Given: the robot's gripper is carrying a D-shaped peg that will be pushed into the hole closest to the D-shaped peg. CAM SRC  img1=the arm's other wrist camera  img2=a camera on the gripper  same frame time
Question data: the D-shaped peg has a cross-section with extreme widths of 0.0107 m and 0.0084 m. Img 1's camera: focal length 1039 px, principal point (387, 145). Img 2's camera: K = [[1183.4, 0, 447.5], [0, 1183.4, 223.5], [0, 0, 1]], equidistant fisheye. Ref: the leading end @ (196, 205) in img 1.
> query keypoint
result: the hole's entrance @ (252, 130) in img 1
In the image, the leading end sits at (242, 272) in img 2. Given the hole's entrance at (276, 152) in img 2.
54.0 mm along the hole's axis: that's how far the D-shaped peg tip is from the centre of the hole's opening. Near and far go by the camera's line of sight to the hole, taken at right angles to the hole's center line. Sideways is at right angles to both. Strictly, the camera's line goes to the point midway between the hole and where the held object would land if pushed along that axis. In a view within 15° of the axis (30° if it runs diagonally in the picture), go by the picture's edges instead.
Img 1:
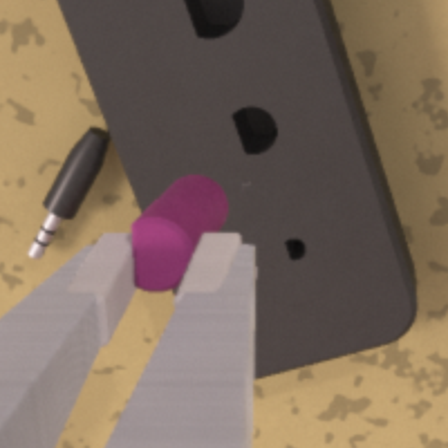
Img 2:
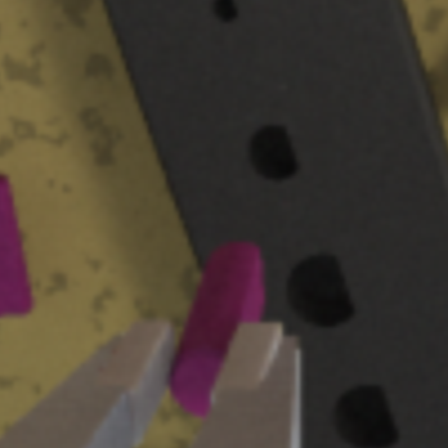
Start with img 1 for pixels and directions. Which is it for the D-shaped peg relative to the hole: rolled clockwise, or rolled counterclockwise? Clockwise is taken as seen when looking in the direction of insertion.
clockwise
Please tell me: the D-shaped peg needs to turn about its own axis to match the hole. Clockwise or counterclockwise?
counterclockwise
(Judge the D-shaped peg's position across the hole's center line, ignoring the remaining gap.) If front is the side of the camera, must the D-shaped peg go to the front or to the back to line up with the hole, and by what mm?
To the back, 2.5 mm.
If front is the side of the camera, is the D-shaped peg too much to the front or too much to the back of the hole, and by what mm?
Too much to the front, 2.5 mm.
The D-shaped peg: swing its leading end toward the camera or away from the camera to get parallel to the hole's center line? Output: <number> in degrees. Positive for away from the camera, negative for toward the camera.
-7
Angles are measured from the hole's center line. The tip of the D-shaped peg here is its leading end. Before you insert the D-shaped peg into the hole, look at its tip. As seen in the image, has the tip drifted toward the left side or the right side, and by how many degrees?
The right side, 4 degrees
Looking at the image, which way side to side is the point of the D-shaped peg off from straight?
Right
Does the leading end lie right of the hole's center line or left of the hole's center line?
left
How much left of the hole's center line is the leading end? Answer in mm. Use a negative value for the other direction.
3.7
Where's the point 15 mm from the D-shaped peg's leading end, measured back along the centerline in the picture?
(177, 228)
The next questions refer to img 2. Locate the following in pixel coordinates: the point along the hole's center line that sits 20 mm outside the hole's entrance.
(260, 182)
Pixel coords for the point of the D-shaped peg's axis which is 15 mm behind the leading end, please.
(226, 325)
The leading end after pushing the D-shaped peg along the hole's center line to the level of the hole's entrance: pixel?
(289, 172)
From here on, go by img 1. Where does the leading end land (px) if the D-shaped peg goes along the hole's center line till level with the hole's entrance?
(240, 113)
